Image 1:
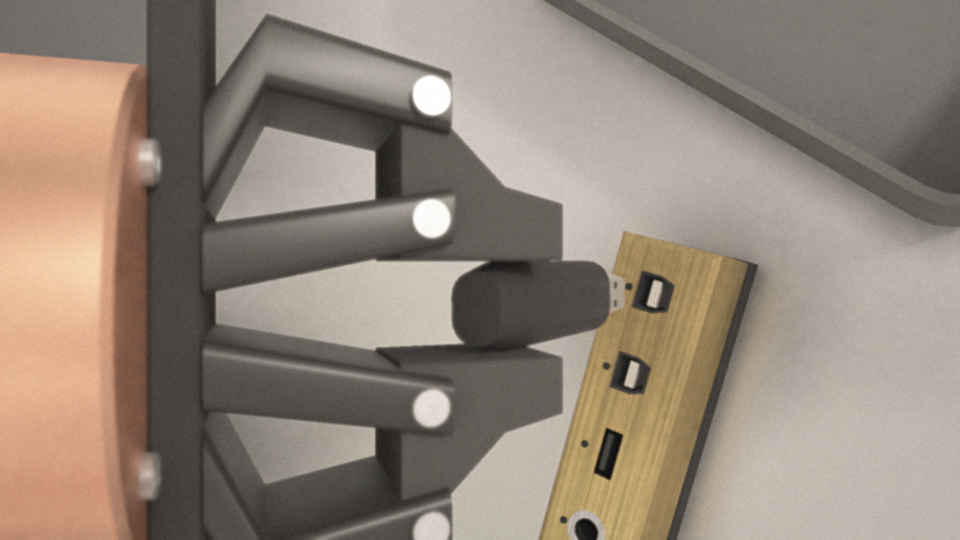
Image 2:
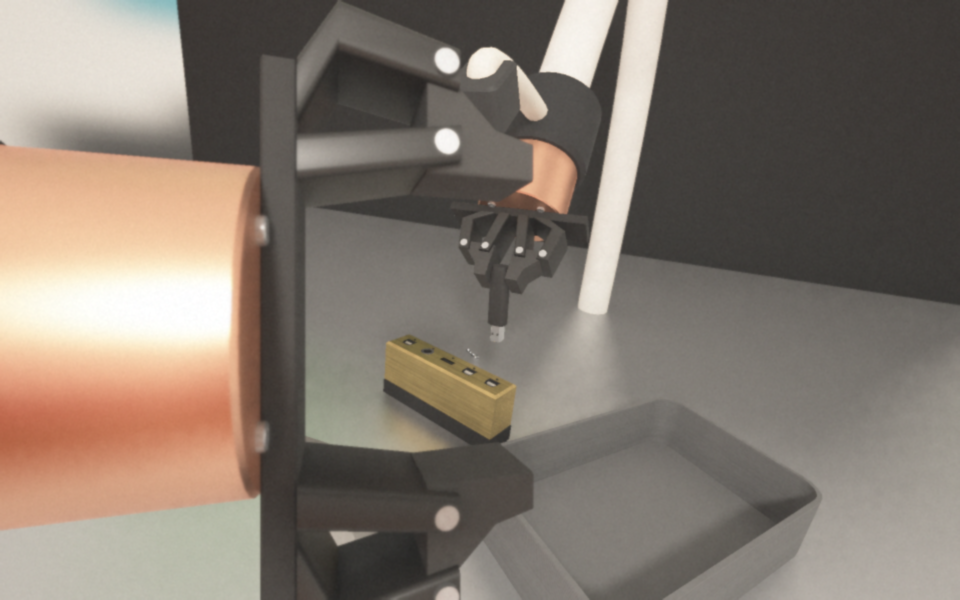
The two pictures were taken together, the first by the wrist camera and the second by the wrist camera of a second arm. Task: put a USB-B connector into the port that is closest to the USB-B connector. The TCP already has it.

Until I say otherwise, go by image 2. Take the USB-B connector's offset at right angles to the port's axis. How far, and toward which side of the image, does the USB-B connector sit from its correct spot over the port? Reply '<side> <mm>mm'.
left 0.7mm
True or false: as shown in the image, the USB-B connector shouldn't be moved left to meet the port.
True
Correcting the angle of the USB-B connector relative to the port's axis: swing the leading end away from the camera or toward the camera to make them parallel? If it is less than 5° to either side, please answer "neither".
neither
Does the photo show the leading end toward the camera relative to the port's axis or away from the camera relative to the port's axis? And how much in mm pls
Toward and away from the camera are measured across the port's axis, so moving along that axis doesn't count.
Toward, 0.7 mm
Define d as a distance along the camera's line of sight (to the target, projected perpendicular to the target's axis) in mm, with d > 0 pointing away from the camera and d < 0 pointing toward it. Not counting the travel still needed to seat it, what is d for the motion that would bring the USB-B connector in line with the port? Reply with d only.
0.7
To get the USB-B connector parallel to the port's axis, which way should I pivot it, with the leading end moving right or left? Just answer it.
Left
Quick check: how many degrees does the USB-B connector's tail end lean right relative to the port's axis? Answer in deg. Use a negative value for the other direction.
-4
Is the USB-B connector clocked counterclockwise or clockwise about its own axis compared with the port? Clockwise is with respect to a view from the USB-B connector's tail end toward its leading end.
Counterclockwise
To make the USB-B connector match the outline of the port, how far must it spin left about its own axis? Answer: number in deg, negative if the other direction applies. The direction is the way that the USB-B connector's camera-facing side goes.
15
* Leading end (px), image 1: (607, 292)
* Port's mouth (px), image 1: (653, 293)
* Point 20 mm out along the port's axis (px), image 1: (626, 292)
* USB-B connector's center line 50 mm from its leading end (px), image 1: (484, 307)
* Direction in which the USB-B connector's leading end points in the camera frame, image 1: [0.51, -0.01, 0.86]
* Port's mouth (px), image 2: (491, 382)
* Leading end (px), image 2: (496, 340)
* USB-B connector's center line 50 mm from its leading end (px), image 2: (500, 269)
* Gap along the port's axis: 33.7 mm
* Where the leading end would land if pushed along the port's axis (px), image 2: (490, 383)
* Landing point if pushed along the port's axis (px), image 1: (657, 295)
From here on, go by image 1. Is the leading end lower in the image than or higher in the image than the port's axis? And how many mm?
Lower, 0.4 mm
